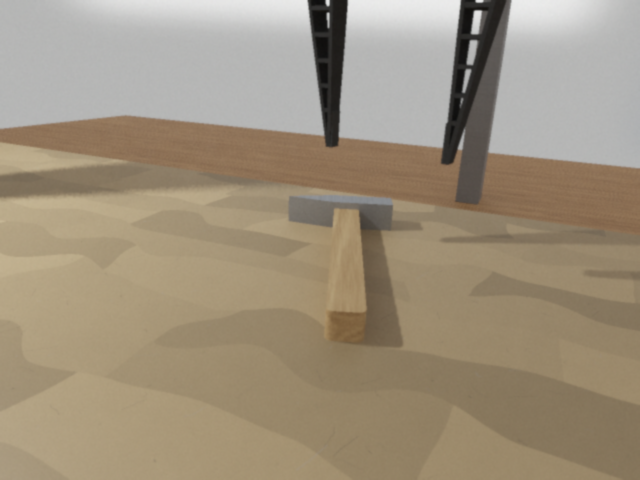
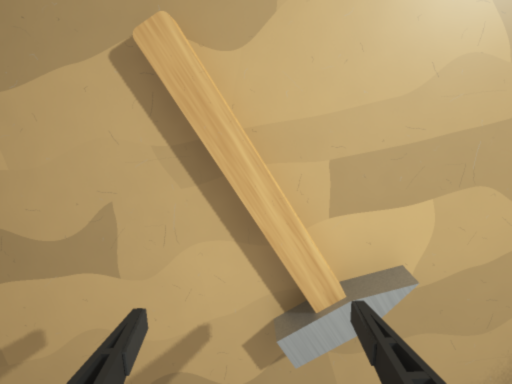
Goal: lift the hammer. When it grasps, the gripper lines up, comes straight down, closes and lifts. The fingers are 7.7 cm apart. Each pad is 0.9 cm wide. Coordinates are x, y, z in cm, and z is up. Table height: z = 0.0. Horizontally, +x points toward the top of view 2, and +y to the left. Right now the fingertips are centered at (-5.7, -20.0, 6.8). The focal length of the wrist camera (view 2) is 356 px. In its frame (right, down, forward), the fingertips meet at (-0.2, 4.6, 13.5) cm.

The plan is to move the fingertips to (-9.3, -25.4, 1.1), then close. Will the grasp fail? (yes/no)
no

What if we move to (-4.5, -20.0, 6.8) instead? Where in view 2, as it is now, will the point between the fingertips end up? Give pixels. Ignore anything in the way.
(249, 285)
